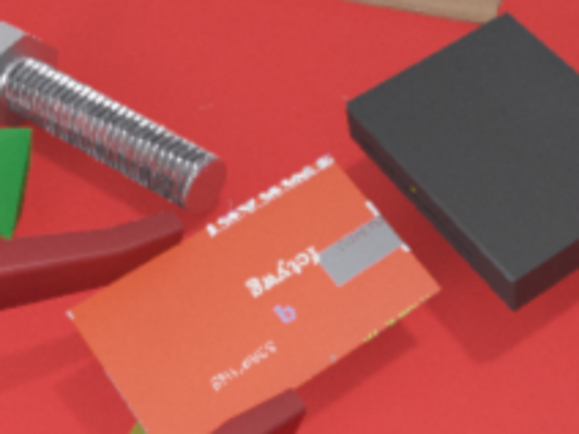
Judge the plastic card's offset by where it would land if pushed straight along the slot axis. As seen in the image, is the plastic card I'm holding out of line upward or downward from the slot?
downward
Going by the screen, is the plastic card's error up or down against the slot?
The error is down on the screen.
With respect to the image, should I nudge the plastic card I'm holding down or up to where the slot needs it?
up
